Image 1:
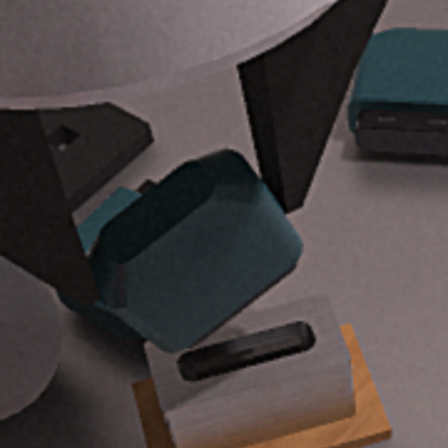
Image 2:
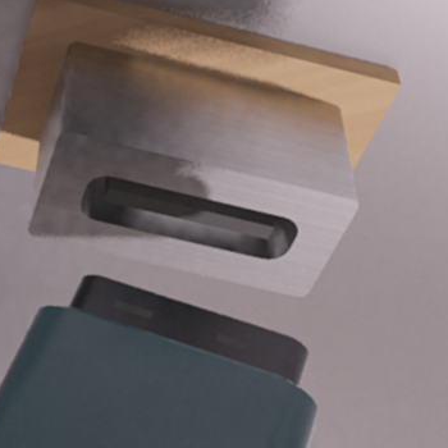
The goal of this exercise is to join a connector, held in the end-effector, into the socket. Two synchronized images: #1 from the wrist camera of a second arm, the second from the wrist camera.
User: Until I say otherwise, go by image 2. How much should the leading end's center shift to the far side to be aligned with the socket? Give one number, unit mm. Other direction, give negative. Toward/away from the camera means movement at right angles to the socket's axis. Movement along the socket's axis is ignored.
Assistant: 0.0

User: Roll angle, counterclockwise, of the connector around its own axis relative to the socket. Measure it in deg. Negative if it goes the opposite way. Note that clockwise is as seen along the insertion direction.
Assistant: 15

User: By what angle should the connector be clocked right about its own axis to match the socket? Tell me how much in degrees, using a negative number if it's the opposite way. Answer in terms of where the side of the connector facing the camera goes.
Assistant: 15

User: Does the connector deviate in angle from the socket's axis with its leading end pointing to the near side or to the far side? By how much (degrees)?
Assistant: 9 deg to the near side

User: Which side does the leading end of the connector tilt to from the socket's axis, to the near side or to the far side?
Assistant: near side

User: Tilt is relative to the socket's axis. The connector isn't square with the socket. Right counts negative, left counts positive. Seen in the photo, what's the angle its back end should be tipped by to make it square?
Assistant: -20°

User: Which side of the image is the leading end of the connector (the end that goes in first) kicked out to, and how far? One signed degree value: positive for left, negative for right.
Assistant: -20°
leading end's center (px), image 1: (234, 295)
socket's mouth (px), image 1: (246, 351)
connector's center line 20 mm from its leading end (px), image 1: (192, 251)
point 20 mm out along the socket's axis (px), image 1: (231, 282)
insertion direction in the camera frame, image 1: [0.06, 0.51, 0.86]
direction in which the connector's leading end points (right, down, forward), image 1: [0.24, 0.20, 0.95]
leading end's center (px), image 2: (191, 321)
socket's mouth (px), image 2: (189, 218)
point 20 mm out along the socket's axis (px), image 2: (192, 346)
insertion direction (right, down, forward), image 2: [0.07, -0.64, 0.76]
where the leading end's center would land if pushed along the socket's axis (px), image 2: (189, 218)
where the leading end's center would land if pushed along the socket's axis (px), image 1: (246, 351)
